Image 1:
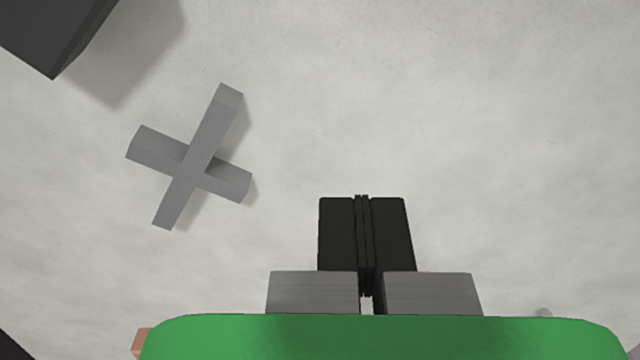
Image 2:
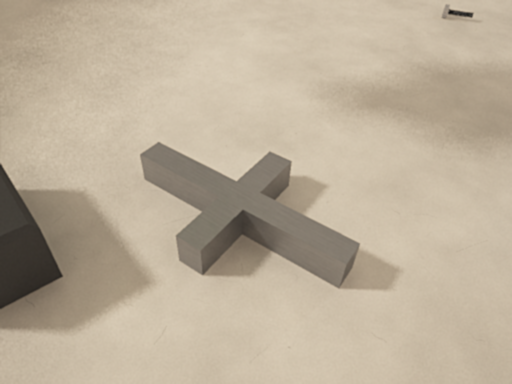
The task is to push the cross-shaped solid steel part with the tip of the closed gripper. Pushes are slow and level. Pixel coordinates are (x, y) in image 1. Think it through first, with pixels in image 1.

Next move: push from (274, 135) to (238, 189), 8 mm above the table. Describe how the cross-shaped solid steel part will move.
Center of mass: (192, 165)
Looking along the push, its line passes 37 mm left of the center of mass.
Pushing on the left turns it clockwise.
Answer: It slides, and turns clockwise by about 25° (seen from above).
